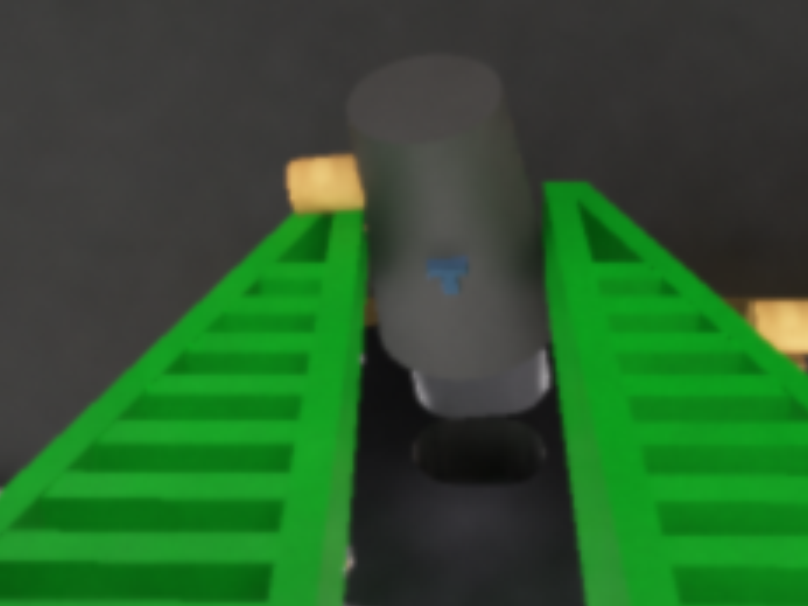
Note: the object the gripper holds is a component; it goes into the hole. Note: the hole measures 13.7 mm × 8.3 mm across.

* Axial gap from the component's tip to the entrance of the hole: 8 mm

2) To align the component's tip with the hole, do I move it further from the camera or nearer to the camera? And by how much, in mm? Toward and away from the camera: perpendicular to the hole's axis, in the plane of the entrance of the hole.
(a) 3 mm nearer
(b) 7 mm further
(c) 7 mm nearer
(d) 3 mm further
a

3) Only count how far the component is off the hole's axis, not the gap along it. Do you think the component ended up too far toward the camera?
No
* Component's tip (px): [483, 385]

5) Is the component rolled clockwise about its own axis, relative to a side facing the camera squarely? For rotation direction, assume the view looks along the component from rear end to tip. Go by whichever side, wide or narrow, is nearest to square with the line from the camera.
Yes

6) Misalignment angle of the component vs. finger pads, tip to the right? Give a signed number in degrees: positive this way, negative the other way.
8
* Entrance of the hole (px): [479, 451]

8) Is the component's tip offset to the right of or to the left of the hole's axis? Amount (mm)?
0 mm
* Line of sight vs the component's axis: 37°

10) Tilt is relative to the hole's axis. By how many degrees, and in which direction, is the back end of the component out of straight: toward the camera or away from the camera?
2°, toward the camera

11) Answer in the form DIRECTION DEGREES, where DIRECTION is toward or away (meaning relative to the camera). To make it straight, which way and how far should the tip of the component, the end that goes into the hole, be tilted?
toward 2

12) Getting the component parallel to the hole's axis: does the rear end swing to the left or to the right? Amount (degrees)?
Right, 8°

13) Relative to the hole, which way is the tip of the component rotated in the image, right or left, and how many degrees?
Right, 8 degrees
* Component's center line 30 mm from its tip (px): [441, 181]

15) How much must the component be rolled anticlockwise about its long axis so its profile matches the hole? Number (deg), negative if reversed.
0
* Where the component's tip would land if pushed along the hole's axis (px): [481, 431]
